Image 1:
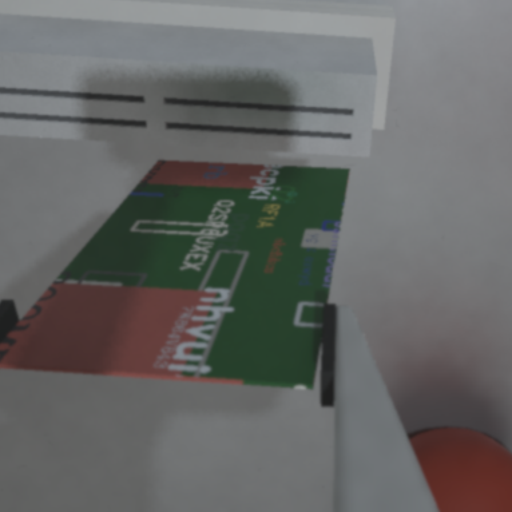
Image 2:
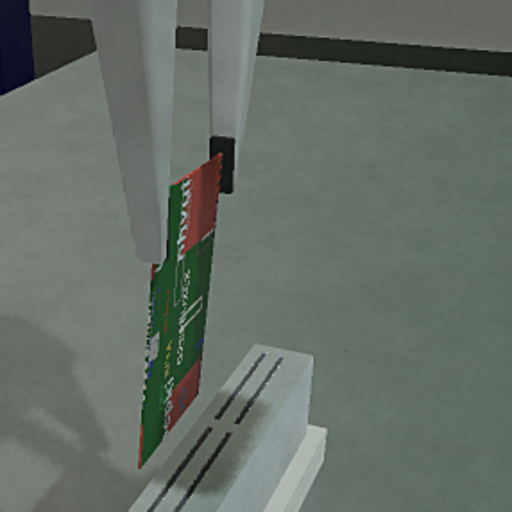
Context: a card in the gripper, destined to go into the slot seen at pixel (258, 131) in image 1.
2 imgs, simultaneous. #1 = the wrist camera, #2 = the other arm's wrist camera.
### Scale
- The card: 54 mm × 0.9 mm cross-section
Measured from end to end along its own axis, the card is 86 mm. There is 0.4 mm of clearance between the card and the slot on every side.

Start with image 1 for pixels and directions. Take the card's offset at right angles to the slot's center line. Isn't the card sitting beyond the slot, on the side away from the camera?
Yes

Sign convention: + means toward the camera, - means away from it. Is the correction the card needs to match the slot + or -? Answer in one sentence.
The correction is +.

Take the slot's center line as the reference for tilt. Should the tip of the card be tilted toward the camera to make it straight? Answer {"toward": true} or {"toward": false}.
{"toward": true}

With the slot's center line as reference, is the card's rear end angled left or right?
left

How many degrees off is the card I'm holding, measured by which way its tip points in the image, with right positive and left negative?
5°

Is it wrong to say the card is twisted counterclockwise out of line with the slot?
No

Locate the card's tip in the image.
(253, 165)

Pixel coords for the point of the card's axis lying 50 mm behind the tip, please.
(205, 259)

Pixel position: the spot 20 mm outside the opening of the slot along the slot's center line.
(250, 160)

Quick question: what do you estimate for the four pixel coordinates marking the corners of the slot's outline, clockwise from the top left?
(168, 123), (348, 134), (348, 139), (168, 128)

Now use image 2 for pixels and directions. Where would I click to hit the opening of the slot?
(180, 468)

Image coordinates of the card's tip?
(170, 428)

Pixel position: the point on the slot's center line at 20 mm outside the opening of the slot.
(180, 419)

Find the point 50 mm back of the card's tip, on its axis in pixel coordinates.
(182, 288)

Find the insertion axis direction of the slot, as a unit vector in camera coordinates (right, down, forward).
[-0.02, 0.85, 0.52]

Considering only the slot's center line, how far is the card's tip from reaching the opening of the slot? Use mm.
15.3 mm

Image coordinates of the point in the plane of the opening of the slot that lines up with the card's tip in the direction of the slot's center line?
(170, 466)

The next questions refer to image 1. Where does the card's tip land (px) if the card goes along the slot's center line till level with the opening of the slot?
(259, 142)

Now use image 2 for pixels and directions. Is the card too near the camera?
No

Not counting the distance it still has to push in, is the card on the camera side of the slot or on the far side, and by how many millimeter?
On the far side, 1.2 mm.
